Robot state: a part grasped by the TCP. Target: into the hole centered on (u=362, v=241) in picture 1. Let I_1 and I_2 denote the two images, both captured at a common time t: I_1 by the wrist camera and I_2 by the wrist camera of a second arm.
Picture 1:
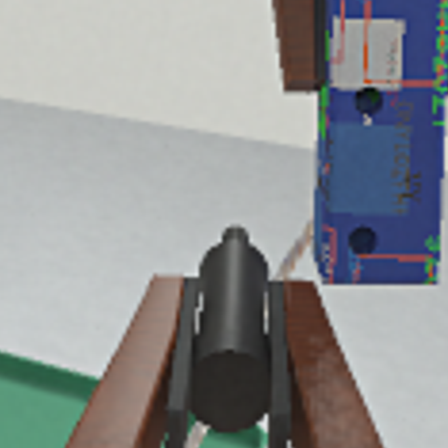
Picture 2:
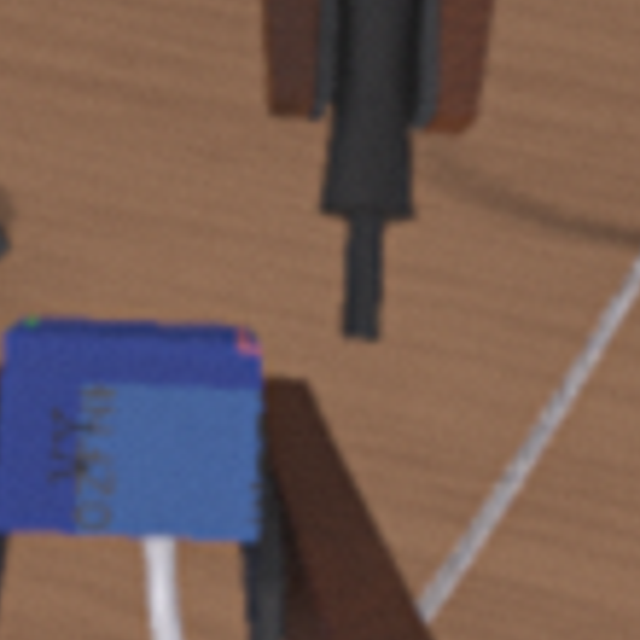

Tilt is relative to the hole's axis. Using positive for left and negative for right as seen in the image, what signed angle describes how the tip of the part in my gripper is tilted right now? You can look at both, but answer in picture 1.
-4°
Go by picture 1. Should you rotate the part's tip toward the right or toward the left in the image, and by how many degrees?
Toward the left, 4°
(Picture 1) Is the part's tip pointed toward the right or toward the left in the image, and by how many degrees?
Toward the right, 4°
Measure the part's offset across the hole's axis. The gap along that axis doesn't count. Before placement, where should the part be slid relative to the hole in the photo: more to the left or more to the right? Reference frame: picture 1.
It should be slid more to the right.
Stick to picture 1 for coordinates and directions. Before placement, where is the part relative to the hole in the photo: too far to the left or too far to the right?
It's too far to the left.
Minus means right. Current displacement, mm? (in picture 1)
21.0 mm
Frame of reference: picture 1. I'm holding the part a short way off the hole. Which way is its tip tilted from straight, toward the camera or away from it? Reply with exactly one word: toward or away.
toward
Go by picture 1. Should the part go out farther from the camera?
Yes
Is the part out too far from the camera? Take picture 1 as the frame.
No
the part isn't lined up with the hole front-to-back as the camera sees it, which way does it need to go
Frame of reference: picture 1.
back, away from the camera
